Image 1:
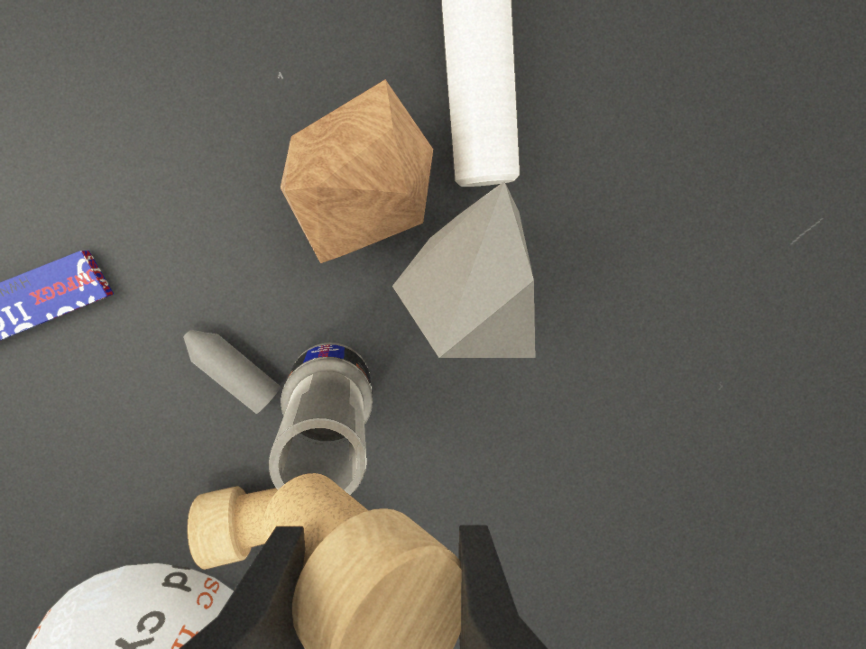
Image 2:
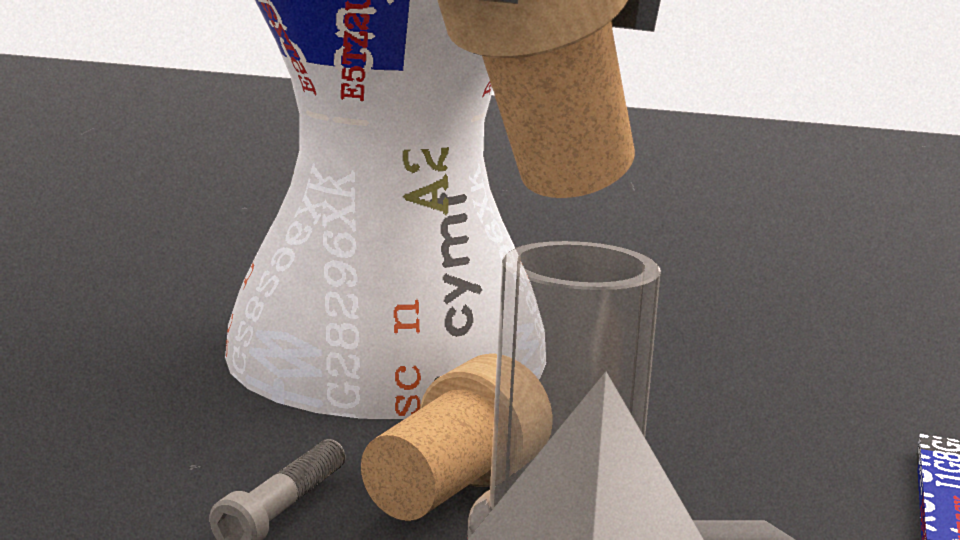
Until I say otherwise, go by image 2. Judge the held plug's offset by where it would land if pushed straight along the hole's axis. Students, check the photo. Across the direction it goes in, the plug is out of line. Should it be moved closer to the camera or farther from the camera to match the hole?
Closer
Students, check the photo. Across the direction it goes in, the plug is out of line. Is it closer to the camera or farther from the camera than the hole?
Farther
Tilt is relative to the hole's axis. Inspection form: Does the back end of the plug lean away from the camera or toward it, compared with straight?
The back end leans 24° toward the camera.
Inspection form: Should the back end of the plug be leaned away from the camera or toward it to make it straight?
The back end should be leaned 24° away from the camera.
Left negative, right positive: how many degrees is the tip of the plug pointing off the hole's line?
15°
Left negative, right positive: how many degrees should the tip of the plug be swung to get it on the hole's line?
-15°
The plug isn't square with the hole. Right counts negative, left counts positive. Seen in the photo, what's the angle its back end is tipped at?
15°
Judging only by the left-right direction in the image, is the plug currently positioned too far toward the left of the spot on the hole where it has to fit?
Yes
